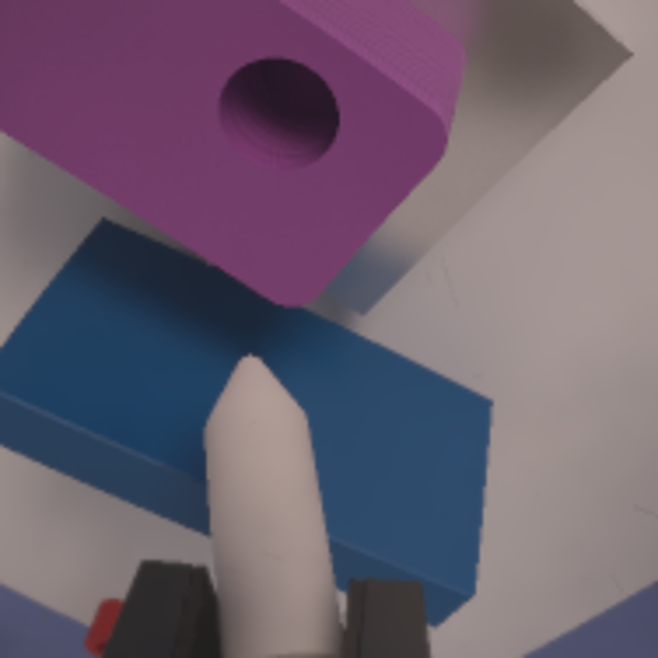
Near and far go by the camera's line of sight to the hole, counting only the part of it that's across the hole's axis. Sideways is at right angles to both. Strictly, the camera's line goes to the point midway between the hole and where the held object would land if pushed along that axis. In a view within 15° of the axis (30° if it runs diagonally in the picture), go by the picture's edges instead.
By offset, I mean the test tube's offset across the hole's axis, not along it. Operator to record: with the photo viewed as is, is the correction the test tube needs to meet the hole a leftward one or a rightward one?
Leftward

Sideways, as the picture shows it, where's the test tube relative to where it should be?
Too far right

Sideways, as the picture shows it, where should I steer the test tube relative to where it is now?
Further left

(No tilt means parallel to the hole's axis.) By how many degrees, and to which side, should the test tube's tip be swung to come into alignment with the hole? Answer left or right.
20 degrees, right

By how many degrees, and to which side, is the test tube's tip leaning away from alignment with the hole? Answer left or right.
20 degrees, left

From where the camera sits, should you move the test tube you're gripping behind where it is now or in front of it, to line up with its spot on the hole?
In front

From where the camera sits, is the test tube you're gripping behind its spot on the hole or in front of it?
Behind
